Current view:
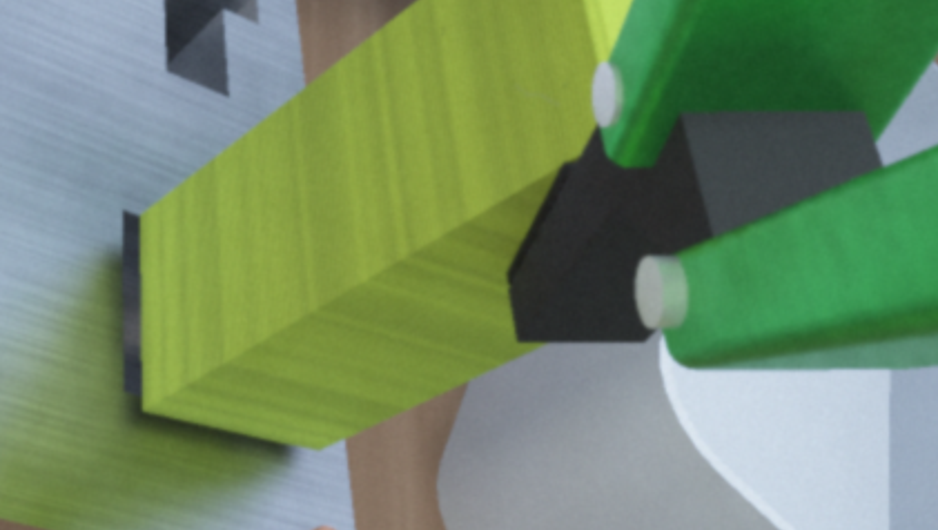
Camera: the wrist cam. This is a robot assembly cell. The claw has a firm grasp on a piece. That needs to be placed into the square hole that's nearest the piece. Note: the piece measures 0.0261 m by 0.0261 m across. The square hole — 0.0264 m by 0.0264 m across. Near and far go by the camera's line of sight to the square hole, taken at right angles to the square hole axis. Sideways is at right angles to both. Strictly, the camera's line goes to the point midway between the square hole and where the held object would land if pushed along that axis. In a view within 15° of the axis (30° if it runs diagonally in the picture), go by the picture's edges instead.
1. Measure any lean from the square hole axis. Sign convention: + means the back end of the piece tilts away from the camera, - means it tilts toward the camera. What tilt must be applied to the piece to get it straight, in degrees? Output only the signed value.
+3.7
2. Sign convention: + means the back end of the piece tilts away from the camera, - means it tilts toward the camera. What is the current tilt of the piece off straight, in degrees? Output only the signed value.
-3.7
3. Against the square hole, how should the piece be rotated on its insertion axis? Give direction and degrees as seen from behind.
Clockwise 3.2°
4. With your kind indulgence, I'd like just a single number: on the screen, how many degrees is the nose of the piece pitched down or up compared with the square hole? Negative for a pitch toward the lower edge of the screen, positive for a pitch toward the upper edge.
+3.5°
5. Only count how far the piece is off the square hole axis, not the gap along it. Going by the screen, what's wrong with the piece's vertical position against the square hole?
It's low
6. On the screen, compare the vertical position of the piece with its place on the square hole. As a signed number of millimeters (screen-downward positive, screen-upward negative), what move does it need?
-2.1 mm
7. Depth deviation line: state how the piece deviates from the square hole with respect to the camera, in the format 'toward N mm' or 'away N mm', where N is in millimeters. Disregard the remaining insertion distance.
toward 1.4 mm
